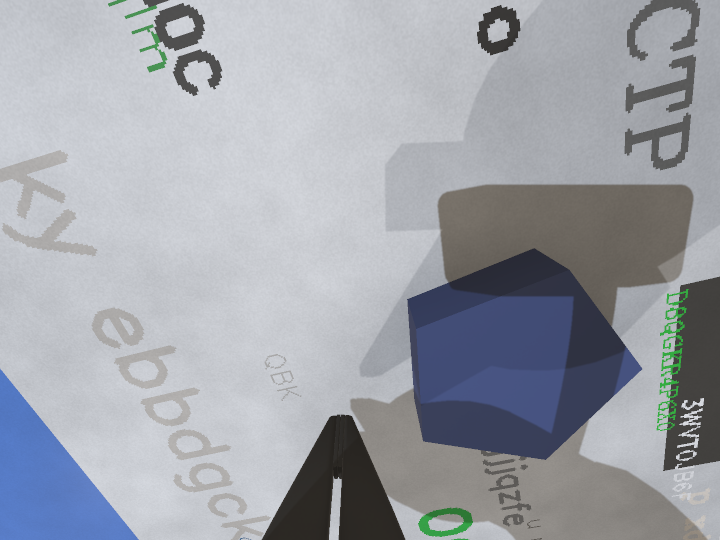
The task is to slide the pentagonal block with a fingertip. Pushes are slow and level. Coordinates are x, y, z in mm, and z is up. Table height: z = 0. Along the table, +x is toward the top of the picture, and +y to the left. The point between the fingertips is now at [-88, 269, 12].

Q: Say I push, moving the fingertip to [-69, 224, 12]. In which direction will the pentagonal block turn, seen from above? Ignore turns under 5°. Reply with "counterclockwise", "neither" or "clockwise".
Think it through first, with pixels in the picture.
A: The push goes from [341, 420] to [472, 377].
In the picture, it goes mostly right.
The center of mass is at [505, 361]. Projected to the push's height, it's at [508, 366].
The push's line passes through the center of mass.
Pushing right, through the center of mass, slides it with almost no turn.
Answer: neither

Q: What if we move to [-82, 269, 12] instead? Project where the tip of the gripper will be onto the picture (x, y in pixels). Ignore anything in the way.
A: [340, 405]

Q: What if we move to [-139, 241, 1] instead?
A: [407, 486]

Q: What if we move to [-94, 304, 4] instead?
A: [252, 414]
